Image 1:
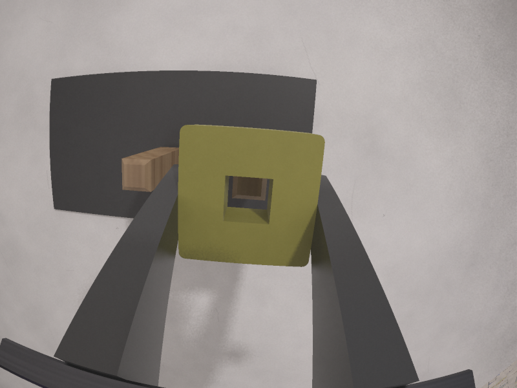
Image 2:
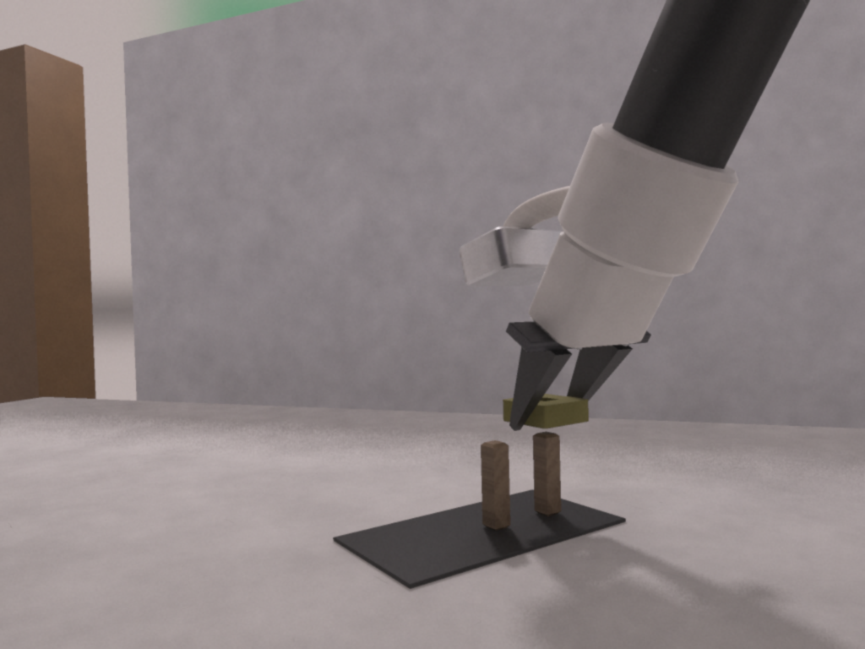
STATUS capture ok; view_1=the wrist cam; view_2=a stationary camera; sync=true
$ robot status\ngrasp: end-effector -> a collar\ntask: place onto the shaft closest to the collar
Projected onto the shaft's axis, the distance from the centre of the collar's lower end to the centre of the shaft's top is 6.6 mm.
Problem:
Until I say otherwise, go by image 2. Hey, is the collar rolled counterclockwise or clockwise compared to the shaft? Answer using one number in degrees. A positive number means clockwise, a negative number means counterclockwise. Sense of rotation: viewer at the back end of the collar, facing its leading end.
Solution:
0
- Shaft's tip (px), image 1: (249, 183)
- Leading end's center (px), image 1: (248, 188)
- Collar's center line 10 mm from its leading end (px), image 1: (247, 198)
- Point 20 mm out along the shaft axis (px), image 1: (248, 202)
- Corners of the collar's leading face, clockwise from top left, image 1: (191, 124), (314, 133), (300, 247), (188, 239)
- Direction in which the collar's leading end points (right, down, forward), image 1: [-0.01, -0.25, 0.97]
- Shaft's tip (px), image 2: (546, 433)
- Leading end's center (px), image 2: (545, 421)
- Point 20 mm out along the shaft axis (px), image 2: (545, 396)
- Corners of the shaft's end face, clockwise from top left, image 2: (536, 433), (546, 431), (555, 433), (546, 434)
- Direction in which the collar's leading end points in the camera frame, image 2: [0.03, 1.00, 0.03]
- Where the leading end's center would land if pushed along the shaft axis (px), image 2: (545, 433)
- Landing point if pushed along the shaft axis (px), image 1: (248, 183)
